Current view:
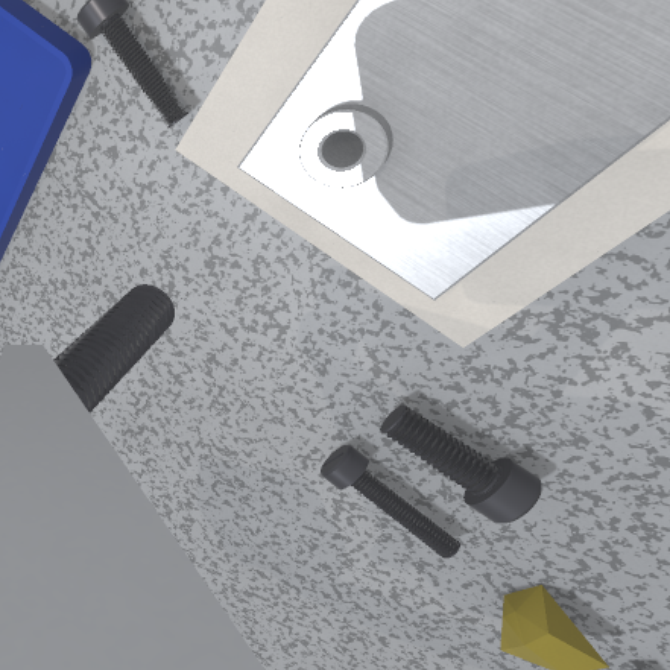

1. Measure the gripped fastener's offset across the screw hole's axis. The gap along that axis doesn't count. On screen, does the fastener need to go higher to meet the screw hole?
No
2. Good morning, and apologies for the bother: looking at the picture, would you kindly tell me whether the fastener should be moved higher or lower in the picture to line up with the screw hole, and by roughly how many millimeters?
Lower, by 3.7 mm
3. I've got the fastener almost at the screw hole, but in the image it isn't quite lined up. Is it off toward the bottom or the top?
top
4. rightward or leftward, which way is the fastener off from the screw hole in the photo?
leftward
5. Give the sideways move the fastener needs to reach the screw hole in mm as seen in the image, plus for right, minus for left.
+5.5 mm
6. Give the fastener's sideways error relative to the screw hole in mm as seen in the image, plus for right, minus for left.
-5.5 mm
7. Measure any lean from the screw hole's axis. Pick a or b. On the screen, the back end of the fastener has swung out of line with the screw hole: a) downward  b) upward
b
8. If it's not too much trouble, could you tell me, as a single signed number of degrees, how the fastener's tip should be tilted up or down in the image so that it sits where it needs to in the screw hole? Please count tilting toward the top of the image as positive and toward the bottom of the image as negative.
+2.0°
